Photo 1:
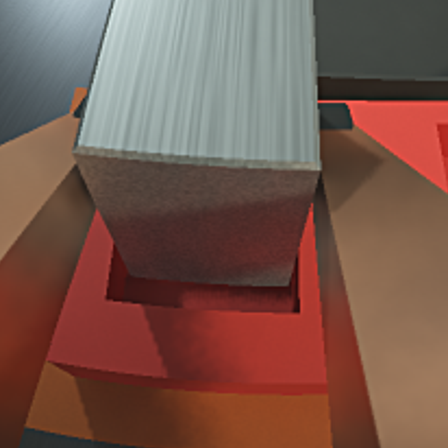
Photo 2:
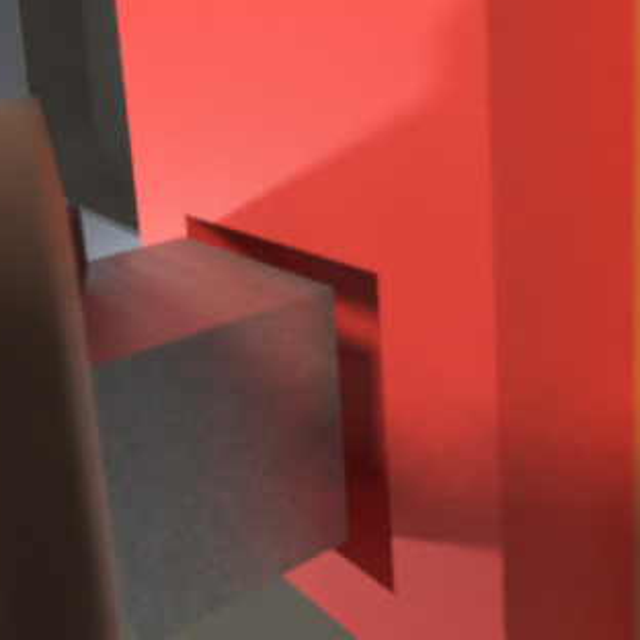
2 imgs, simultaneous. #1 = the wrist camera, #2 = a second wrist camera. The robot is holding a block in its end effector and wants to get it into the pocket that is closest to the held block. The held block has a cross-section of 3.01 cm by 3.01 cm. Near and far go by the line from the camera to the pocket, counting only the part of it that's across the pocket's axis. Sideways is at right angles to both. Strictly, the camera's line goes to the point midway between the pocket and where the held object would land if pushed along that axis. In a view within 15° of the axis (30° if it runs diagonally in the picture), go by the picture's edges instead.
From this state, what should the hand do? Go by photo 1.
It's lined up and straight, so push it straight in.
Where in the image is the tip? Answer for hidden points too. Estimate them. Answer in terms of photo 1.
(213, 215)
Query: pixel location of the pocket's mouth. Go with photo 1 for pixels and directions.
(207, 223)
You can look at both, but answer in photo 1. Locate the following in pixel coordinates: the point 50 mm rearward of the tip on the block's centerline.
(204, 69)
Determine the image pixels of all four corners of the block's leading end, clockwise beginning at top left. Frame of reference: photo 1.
(153, 151), (283, 159), (283, 284), (136, 274)
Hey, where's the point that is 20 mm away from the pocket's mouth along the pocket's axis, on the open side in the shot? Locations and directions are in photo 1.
(202, 181)
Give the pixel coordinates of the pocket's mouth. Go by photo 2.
(277, 382)
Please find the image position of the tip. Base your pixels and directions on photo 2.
(262, 371)
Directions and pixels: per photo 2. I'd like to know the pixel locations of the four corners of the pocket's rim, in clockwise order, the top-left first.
(184, 214), (377, 273), (394, 595), (207, 457)
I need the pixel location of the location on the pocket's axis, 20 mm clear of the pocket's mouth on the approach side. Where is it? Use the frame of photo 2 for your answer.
(139, 436)
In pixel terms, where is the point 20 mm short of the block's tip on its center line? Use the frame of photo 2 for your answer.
(123, 423)
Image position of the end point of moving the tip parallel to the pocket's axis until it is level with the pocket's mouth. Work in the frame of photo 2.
(269, 368)
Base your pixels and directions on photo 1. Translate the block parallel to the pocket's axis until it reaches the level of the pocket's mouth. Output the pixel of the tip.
(213, 217)
